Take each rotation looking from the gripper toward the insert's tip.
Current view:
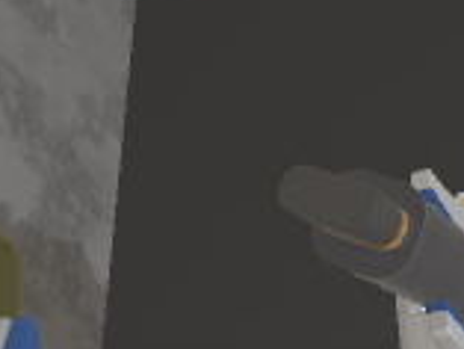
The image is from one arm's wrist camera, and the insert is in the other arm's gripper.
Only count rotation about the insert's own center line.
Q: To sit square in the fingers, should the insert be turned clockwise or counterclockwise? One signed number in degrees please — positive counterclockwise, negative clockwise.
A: -32
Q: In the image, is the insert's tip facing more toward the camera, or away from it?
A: Toward
